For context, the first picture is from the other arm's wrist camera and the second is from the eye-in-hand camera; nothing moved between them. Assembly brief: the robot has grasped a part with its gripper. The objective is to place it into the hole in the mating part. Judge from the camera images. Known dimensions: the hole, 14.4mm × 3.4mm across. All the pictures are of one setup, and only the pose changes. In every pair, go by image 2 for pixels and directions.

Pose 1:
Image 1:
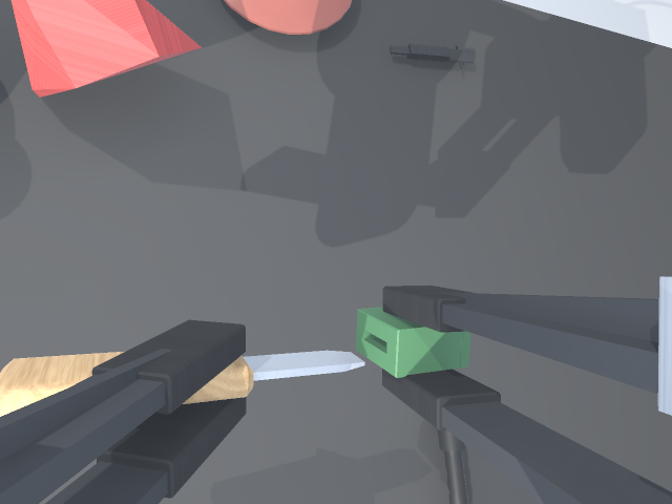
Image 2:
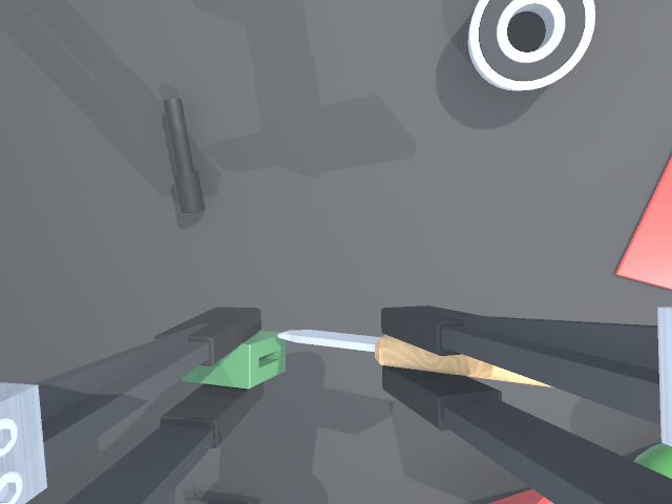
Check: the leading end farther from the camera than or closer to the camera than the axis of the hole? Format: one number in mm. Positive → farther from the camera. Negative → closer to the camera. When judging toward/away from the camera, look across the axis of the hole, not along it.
+5.1
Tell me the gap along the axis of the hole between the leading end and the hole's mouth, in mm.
2.1

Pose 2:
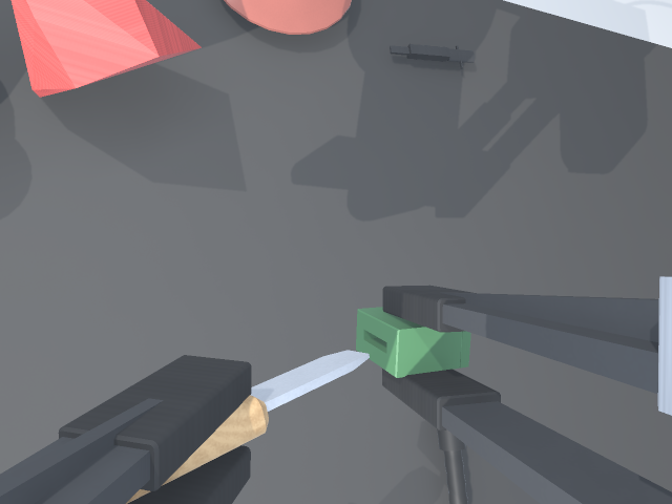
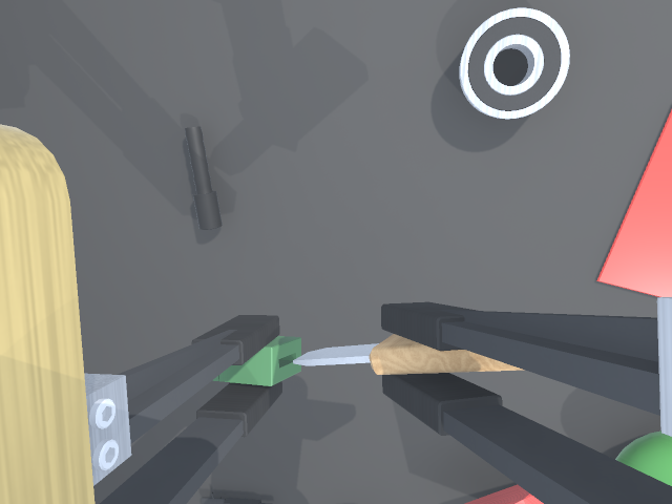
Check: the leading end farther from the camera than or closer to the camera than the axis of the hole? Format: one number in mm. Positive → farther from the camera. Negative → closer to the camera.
-3.8
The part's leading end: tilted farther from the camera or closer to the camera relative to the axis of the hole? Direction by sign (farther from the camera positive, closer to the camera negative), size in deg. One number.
+16
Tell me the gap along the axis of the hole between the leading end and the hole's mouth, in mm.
7.5

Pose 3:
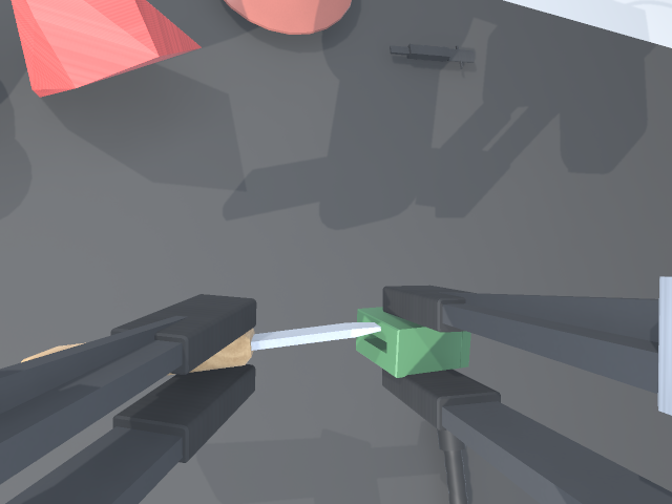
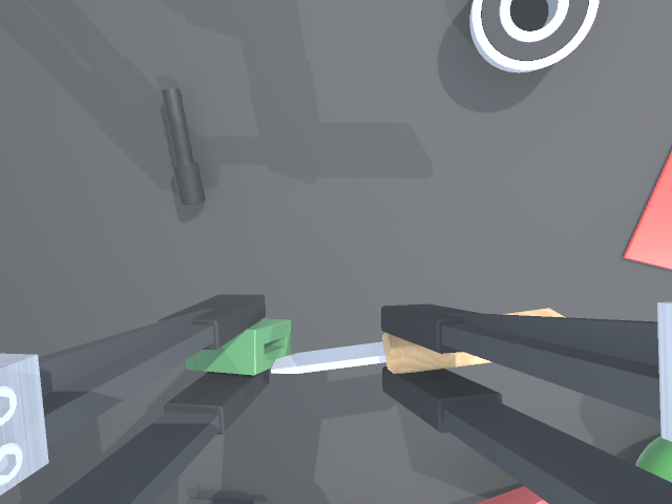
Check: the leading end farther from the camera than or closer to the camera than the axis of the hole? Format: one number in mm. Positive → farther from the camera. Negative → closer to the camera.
-2.6
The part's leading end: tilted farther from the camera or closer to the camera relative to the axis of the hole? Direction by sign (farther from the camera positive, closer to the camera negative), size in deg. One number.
-16
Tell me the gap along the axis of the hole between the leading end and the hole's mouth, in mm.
1.7

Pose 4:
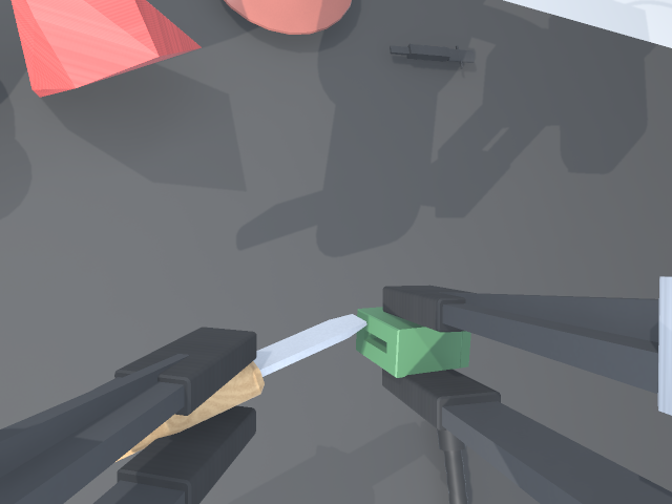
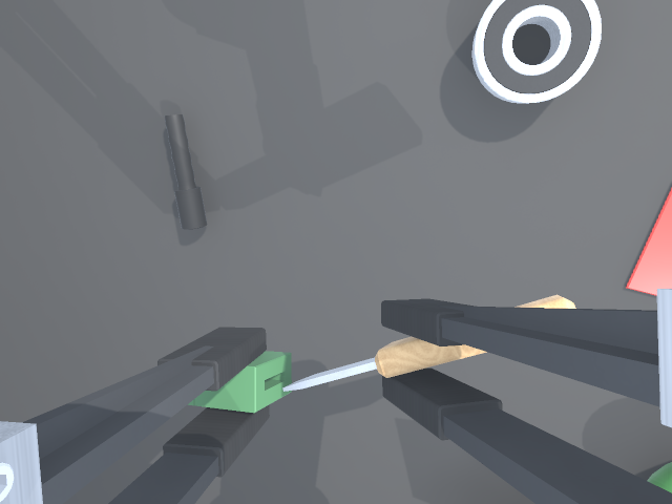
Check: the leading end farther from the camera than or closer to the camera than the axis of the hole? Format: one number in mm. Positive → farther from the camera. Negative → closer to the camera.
+10.7
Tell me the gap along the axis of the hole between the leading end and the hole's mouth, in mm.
0.3

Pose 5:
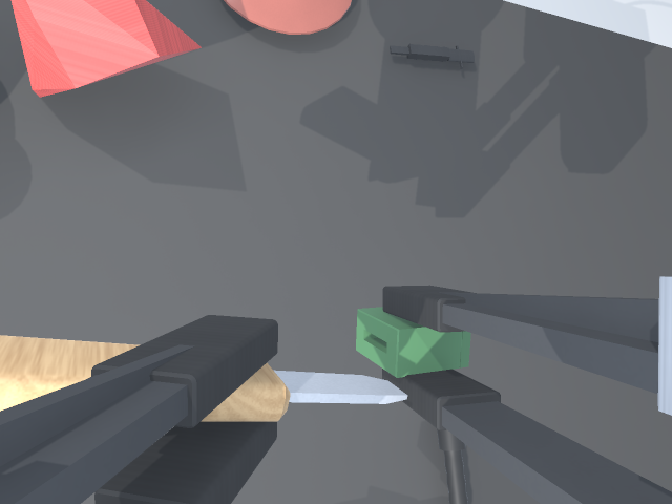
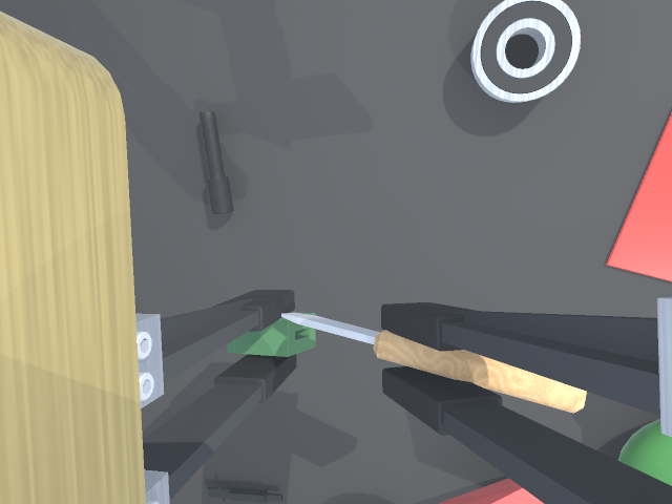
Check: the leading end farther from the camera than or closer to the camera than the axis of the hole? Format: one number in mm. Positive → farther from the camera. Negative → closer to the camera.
-17.2
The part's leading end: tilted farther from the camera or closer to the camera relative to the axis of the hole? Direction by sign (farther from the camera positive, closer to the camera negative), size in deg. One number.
+1
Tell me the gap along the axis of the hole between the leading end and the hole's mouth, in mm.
1.7
